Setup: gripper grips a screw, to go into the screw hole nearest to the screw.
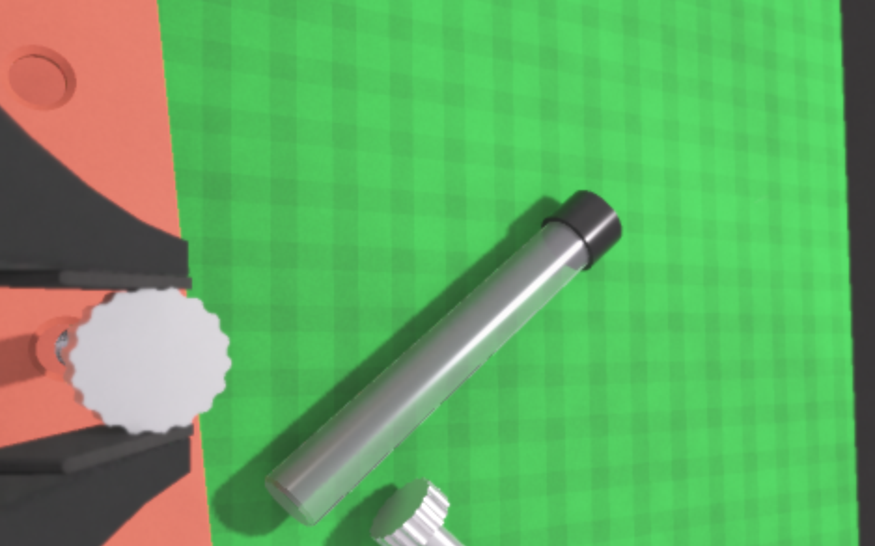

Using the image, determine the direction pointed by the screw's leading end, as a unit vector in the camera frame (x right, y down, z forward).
[-0.61, 0.00, 0.79]
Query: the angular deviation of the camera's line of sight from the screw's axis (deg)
9
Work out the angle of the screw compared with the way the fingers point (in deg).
37
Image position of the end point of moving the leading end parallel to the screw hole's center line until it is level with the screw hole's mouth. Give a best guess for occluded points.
x=73, y=348
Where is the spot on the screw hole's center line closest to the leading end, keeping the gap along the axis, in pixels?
x=72, y=347
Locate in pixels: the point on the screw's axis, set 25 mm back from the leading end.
x=107, y=352
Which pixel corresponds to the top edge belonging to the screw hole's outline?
x=67, y=323
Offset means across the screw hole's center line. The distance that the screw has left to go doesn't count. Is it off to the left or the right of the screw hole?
right
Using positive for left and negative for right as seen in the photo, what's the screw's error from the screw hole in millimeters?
-1 mm
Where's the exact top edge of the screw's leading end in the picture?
x=81, y=325
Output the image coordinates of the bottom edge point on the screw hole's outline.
x=65, y=374
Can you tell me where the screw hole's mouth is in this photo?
x=66, y=348
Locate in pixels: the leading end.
x=79, y=347
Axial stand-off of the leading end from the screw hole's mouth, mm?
Can't tell exactly from nearly end-on: probably 0 to 10 mm. A side view would settle it.
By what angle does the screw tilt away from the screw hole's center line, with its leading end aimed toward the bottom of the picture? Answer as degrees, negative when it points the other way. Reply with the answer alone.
-3
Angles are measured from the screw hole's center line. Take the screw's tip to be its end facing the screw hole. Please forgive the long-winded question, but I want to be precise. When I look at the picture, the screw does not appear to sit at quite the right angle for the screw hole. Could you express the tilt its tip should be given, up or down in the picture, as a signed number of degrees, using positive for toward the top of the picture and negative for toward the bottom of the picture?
-3°
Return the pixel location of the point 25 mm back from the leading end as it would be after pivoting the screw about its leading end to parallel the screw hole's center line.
x=107, y=343
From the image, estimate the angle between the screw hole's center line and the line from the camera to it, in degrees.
8
